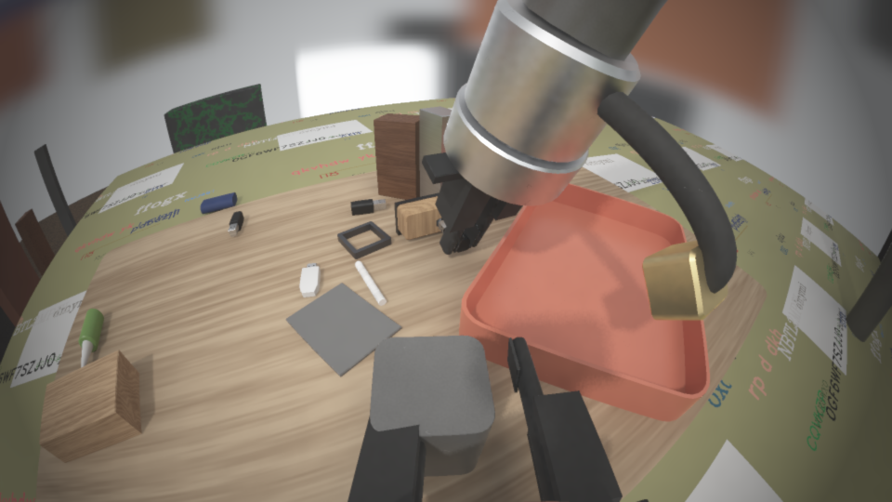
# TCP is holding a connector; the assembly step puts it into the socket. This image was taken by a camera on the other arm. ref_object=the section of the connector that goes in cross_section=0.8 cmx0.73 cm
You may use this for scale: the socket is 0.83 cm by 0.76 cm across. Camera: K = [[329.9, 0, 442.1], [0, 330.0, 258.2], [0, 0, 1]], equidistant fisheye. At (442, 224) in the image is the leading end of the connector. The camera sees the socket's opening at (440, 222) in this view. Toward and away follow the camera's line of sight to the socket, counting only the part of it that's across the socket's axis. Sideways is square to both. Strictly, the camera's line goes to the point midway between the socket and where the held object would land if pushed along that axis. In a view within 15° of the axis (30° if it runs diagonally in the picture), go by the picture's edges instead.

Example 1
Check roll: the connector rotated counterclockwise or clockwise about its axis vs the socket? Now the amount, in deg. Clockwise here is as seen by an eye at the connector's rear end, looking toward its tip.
Can't tell exactly from this view: probably between 23° clockwise and 9° counterclockwise. I'd look again from closer, or from another side.
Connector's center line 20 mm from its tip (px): (454, 236)
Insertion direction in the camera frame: [-0.47, -0.55, 0.69]
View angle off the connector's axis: 42°
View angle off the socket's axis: 41°
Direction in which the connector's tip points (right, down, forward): [-0.47, -0.55, 0.69]
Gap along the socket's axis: 3.4 mm
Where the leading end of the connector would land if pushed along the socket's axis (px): (440, 222)
